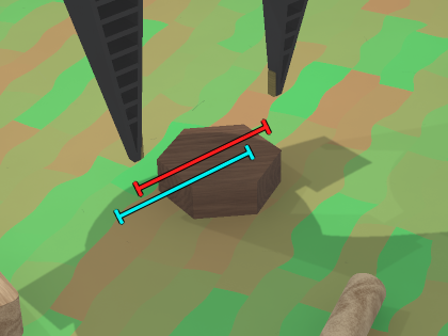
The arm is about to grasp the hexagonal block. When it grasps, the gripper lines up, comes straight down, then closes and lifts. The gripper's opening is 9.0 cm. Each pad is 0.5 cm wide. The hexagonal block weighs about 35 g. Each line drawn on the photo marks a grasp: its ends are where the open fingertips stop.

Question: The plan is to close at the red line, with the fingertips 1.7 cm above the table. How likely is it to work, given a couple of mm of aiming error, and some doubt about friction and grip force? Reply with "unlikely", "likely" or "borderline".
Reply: likely
